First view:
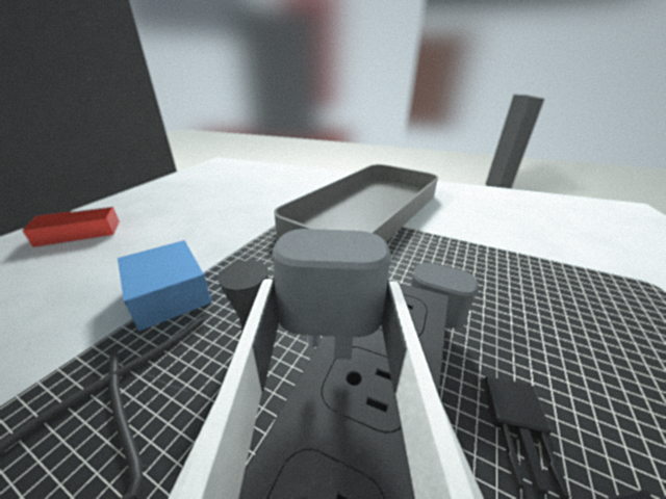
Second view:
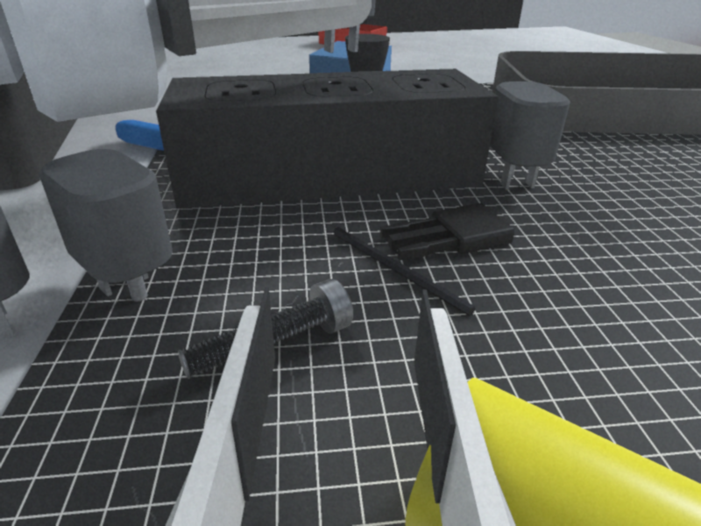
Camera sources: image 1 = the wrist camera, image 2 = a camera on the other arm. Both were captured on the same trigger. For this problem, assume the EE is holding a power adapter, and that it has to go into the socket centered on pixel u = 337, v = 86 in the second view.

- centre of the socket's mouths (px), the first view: (368, 383)
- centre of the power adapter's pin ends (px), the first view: (329, 344)
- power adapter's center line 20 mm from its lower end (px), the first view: (330, 303)
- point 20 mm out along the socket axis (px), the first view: (373, 349)
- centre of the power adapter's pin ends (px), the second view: (335, 49)
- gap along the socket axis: 12.1 mm
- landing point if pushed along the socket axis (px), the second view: (335, 76)
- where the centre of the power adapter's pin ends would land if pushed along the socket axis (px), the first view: (328, 364)

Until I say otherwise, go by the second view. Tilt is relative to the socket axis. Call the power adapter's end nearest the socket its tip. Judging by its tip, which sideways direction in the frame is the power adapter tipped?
Left

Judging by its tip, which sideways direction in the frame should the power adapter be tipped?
Right

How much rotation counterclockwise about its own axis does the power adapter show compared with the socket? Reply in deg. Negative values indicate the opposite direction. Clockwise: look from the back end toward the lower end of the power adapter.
21

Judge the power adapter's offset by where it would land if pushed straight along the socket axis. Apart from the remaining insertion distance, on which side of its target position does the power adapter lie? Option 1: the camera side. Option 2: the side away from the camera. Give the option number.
2

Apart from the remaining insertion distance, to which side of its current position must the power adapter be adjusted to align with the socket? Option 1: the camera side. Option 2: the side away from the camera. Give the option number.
1

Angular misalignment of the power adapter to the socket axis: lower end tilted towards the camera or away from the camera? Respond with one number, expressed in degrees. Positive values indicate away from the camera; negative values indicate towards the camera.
-2

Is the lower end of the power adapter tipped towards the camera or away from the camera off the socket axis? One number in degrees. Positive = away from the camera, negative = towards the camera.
-2
